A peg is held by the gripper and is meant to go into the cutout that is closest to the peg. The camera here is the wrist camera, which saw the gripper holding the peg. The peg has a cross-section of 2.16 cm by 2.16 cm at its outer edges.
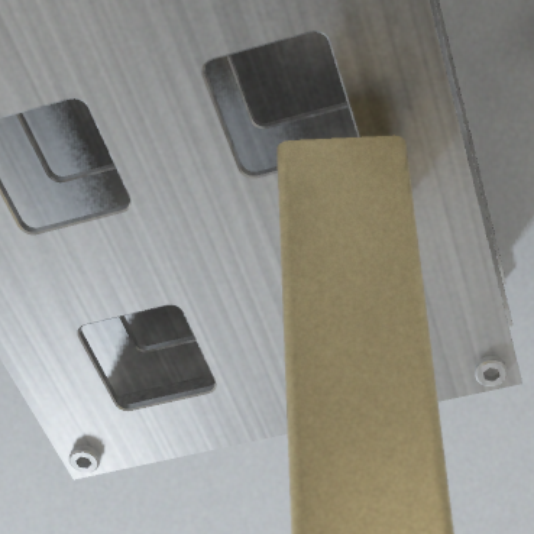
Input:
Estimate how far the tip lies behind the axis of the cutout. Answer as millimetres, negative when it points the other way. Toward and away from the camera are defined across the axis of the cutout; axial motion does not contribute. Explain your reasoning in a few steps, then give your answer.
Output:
Tip at (342, 183), cutout at (282, 107)
Gap along the axis ≈ 6.9 mm
Pushed straight in, it lands at (344, 166)
Its miss has a component of 48.4 px away from the viewer
Scale that way ≈ 5.33 px/mm
Offset = 48.4 / 5.33 = 9.1 mm
So: 9.1

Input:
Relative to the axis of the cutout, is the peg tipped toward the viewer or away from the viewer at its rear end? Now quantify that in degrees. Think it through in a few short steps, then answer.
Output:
Tip at (342, 183)
50 mm back along its center line: (362, 431)
If it were straight, that would be at (330, 349)
The difference has a component of 91.4 px away from the viewer
At about 5.54 px/mm, that's 91.4 / 5.54 = 16.5 mm
Its rear end leans asin(16.5 / 50) = 19° that way, so its tip points toward the viewer
So: away, 19 degrees

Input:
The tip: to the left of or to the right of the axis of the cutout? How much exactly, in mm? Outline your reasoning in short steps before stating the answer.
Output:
Tip at (342, 183), cutout at (282, 107)
Gap along the axis ≈ 6.9 mm
Pushed straight in, it lands at (344, 166)
Its miss has a component of 68.2 px to the right
Scale that way ≈ 5.72 px/mm
Offset = 68.2 / 5.72 = 11.9 mm
So: right, 11.9 mm

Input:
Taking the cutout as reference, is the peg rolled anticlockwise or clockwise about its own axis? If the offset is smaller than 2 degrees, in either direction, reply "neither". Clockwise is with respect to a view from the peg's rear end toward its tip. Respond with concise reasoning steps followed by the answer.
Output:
Across its tip, its midline runs from (280, 186) to (404, 180)
Matched to the cutout, that would run from (283, 198) to (403, 169)
So it's rolled about 15° clockwise
So: clockwise

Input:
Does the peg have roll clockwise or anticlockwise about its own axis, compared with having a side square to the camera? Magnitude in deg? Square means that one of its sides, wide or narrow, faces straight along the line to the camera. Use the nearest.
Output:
clockwise, 2 degrees

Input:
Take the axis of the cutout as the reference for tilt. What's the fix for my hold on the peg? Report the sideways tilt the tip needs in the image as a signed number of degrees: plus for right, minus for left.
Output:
8°

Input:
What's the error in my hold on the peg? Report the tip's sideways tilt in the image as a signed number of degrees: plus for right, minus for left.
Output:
-8°
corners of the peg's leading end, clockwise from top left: (275, 141), (406, 135), (403, 222), (284, 228)
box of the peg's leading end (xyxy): [275, 135, 406, 228]
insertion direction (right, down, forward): [0.00, -0.62, 0.78]
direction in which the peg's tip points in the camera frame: [-0.08, -0.85, 0.52]
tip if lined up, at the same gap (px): (279, 124)
